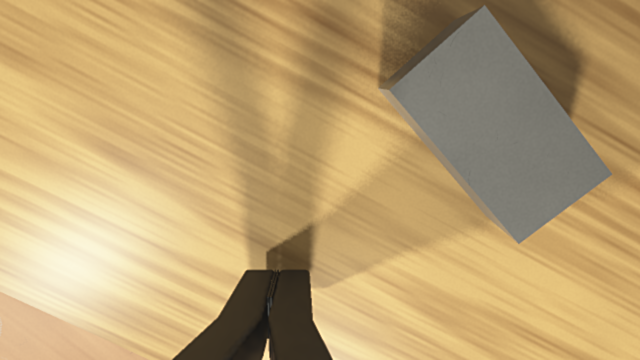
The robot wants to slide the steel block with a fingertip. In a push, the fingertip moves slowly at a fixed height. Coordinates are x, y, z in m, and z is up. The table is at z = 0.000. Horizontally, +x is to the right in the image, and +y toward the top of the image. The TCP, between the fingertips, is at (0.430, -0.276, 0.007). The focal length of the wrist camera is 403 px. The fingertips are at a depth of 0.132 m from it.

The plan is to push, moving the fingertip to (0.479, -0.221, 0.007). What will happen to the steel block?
It slides, and turns clockwise by about 30° (seen from above).

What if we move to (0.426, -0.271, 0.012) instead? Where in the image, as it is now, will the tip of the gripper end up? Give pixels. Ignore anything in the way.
(263, 281)
